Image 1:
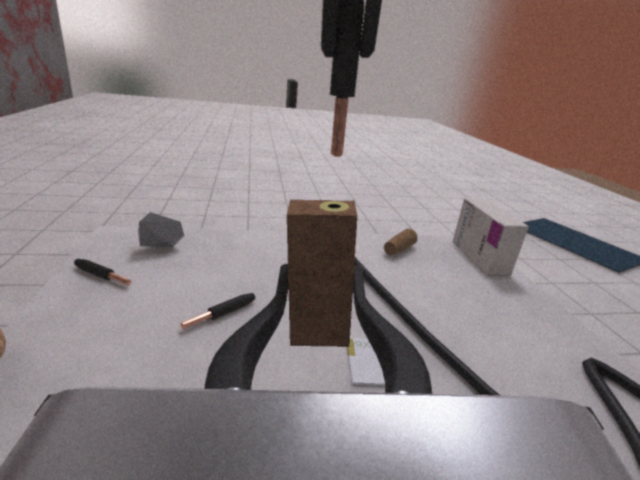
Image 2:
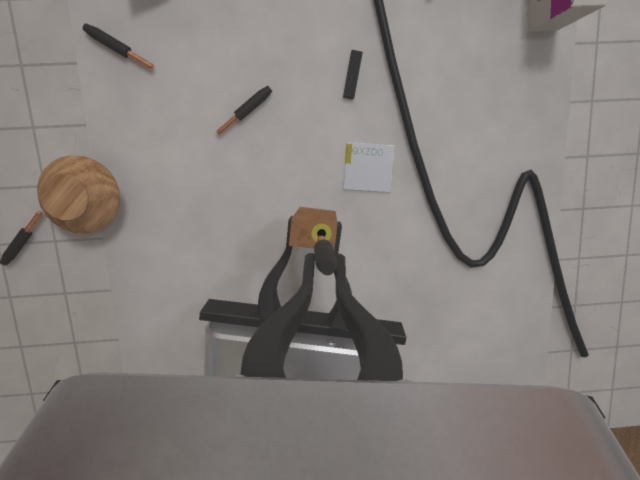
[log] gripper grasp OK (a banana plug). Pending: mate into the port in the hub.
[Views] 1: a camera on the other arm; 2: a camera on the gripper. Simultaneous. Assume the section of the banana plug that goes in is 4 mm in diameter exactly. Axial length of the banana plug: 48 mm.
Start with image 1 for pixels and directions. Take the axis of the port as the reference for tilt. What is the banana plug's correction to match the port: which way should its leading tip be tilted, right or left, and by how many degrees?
Right, 3 degrees

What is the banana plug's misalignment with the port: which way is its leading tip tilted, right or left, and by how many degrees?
Left, 3 degrees
